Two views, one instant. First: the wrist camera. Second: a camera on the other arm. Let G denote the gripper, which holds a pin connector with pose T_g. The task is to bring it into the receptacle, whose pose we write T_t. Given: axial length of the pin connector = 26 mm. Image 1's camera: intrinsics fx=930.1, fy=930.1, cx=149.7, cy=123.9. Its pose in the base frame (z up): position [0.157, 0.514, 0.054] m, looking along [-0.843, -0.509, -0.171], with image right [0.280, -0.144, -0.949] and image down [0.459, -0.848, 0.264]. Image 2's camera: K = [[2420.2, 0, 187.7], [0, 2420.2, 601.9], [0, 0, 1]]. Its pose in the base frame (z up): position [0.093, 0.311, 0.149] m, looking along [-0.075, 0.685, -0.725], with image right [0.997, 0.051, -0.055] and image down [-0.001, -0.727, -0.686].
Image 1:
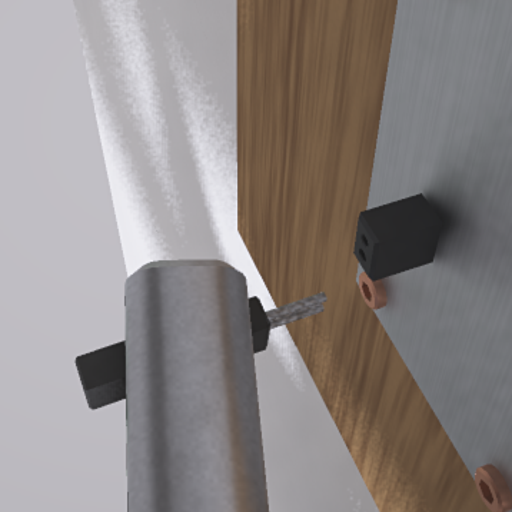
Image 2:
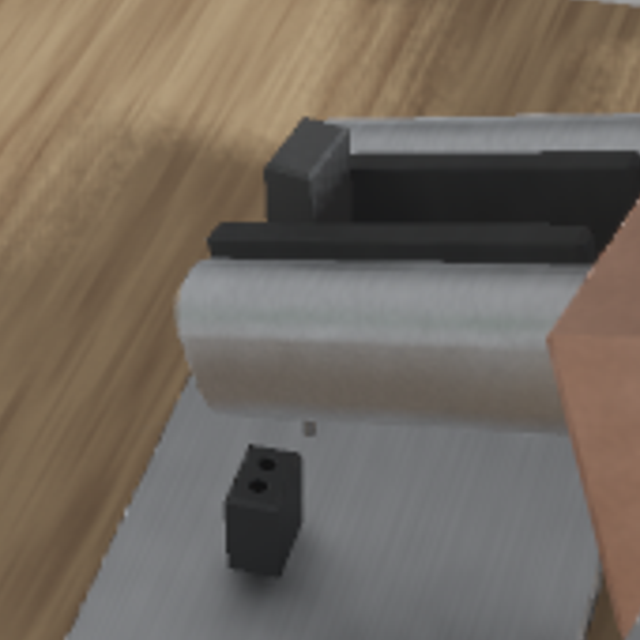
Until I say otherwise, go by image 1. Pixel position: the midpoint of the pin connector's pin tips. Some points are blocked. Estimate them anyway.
(323, 301)
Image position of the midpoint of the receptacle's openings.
(363, 248)
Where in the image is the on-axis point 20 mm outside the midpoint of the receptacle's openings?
(188, 303)
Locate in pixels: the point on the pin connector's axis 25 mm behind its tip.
(92, 381)
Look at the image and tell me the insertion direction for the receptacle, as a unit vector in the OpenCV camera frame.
[0.95, -0.26, 0.17]
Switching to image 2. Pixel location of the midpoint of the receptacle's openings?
(263, 474)
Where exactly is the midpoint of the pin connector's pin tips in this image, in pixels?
(316, 421)
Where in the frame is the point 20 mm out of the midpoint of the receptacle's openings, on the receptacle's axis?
(254, 273)
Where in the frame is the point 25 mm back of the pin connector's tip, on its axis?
(307, 157)
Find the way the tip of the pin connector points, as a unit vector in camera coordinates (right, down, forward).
[0.07, 0.66, 0.75]
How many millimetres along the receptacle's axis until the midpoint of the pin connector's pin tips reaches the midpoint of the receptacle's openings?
7 mm
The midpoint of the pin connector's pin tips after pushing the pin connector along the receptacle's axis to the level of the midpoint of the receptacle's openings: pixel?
(318, 486)
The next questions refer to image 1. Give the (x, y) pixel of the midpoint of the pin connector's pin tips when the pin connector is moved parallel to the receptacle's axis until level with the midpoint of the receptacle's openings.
(383, 282)
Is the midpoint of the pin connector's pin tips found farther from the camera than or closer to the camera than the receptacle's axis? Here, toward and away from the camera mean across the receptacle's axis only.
Closer
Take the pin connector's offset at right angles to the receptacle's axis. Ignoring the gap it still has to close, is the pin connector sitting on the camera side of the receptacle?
Yes
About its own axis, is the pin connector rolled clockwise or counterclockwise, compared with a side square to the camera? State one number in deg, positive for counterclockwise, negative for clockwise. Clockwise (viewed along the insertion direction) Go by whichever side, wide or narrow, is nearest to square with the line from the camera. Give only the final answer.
20
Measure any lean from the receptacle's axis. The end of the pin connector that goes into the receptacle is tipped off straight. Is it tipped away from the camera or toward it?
toward
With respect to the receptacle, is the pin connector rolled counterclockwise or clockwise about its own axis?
Clockwise
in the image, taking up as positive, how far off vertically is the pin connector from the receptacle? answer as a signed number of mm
-4 mm
